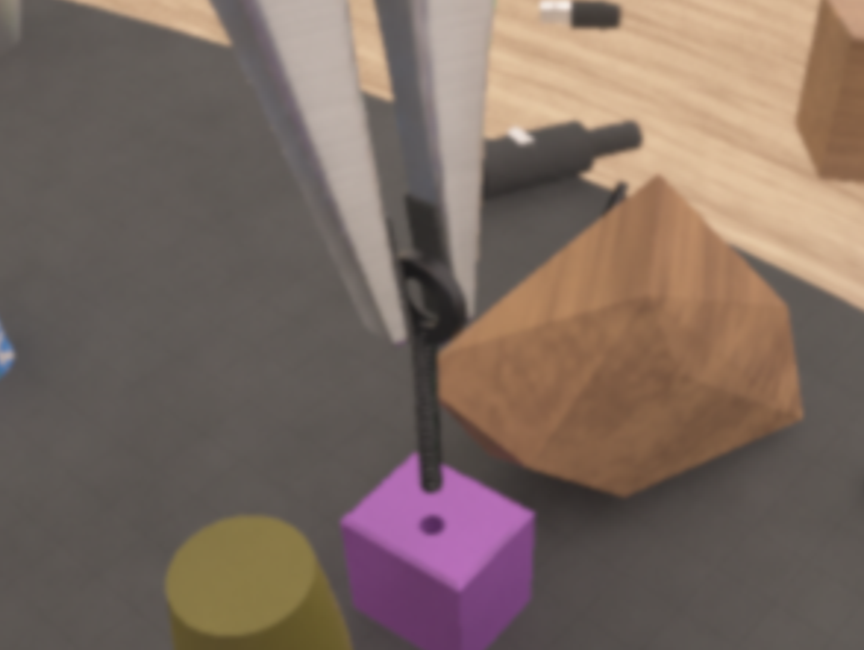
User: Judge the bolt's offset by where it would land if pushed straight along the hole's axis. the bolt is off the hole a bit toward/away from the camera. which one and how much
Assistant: toward, 5 mm

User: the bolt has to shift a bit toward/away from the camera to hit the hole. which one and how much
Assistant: away, 5 mm

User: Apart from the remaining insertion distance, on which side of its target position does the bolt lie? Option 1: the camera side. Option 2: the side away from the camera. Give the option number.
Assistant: 1
